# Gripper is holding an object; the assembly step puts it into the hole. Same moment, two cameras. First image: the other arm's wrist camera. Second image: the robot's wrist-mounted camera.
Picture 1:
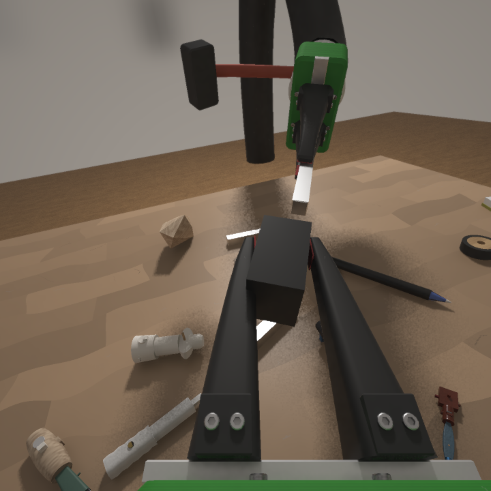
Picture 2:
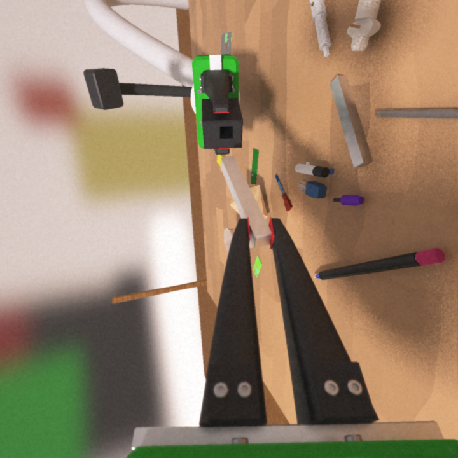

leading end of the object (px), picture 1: (299, 208)
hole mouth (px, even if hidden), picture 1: (279, 241)
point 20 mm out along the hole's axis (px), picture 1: (284, 219)
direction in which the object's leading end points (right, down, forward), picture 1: [-0.23, 0.58, -0.78]
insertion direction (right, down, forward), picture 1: [-0.22, 0.72, -0.66]
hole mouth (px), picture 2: (226, 132)
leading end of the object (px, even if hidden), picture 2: (227, 162)
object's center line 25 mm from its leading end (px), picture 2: (235, 181)
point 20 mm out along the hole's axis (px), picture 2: (228, 145)
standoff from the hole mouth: 3.2 cm
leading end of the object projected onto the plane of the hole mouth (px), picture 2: (224, 141)
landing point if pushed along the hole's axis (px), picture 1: (293, 241)
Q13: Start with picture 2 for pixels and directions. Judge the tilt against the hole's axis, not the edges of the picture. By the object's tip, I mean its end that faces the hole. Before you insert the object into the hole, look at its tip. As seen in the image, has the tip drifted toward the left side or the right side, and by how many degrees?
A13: The left side, 10.3 degrees
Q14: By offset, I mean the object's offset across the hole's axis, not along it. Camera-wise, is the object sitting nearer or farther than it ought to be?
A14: farther
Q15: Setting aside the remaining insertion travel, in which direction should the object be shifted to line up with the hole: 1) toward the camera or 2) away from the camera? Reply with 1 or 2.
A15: 1
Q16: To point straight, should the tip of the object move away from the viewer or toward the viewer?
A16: away
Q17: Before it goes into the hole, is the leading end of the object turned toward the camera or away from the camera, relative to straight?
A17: toward
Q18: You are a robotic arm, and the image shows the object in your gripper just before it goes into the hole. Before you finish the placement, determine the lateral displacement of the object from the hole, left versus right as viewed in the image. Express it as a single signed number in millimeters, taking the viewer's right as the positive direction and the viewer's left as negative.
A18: -3 mm
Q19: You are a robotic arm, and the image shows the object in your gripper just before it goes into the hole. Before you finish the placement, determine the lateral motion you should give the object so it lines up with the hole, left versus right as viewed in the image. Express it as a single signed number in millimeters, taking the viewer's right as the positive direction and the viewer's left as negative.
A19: +3 mm
